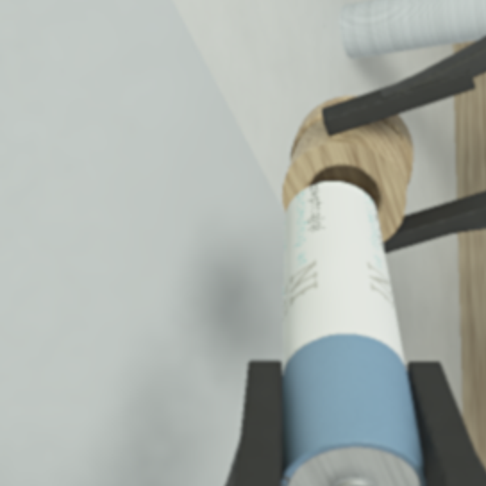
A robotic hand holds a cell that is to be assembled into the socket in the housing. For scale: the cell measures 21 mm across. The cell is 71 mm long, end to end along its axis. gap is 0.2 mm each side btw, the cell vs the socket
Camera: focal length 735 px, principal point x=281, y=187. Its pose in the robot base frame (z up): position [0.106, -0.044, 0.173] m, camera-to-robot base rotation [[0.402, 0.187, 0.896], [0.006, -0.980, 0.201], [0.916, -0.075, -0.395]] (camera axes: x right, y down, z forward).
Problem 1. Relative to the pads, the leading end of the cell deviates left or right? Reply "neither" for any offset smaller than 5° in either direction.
neither
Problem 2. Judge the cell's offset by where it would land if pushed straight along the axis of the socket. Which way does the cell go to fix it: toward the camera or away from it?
Away from the camera, 18 mm.
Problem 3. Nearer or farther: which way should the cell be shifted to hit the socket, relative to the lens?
Farther
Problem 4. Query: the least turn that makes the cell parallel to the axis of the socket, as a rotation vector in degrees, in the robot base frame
[5, -7, -6]
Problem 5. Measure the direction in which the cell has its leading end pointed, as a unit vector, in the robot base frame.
[0.67, 0.68, -0.29]
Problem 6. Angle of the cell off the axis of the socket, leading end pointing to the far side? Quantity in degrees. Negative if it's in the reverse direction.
-2
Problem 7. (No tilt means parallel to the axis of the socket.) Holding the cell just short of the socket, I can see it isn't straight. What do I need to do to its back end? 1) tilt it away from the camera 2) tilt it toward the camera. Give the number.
2
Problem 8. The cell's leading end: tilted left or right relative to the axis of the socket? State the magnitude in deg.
Left, 10°
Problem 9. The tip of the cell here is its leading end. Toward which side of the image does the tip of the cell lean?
Left
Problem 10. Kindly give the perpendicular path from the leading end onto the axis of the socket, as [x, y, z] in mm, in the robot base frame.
[10.6, -14.2, -5.6]
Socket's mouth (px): x=343, y=199
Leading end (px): x=330, y=221
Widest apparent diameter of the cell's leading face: 93 px
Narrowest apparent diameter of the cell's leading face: 77 px
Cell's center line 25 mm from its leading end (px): x=336, y=291
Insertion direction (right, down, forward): [0.17, -0.46, 0.87]
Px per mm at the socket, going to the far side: 3.0
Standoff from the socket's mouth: 44 mm
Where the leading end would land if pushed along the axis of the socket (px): x=349, y=141
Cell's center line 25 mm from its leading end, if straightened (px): x=316, y=284
